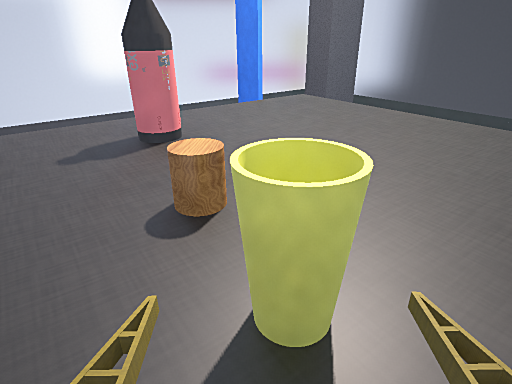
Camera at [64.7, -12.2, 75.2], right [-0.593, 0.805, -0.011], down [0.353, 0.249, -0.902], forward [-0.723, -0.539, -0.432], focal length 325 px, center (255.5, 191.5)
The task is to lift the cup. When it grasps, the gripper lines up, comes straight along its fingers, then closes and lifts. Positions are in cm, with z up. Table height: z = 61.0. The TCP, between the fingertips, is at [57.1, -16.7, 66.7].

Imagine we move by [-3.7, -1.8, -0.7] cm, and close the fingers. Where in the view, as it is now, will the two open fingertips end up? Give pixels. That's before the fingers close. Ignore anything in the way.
[198, 251] and [386, 249]

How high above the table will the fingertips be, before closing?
5.0 cm

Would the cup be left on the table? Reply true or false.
false
